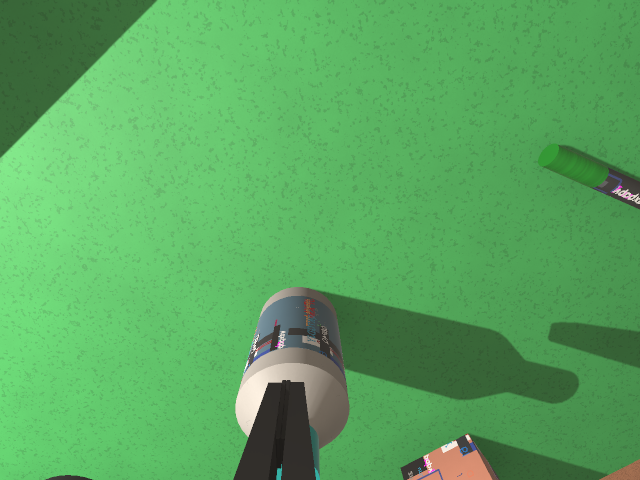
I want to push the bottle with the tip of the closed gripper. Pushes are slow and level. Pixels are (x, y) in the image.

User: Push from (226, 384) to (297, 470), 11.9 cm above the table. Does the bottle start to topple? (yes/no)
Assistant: yes

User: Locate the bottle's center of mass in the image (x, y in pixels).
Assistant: (295, 365)
